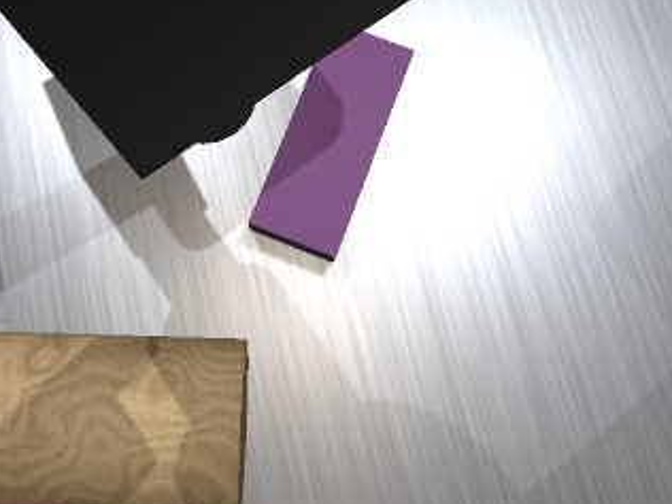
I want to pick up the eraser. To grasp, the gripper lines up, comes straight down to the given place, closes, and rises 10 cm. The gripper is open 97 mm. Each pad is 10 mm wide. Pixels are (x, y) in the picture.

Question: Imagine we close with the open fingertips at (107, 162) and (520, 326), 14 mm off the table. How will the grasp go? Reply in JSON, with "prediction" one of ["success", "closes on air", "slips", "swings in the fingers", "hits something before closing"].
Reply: {"prediction": "closes on air"}
